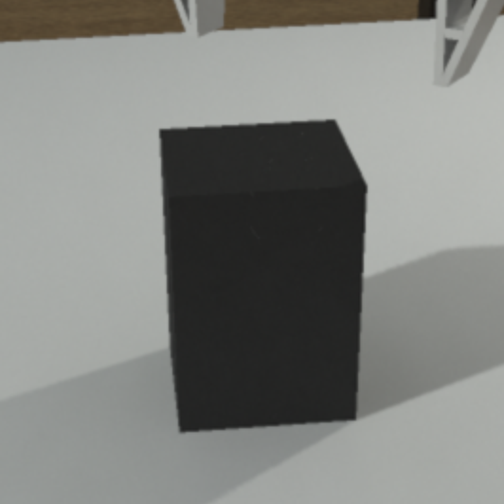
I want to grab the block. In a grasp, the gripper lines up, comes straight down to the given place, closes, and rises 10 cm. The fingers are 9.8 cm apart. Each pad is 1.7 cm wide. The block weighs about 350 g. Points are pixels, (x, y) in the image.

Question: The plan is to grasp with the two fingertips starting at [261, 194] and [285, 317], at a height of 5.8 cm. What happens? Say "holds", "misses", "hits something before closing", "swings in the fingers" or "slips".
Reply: holds
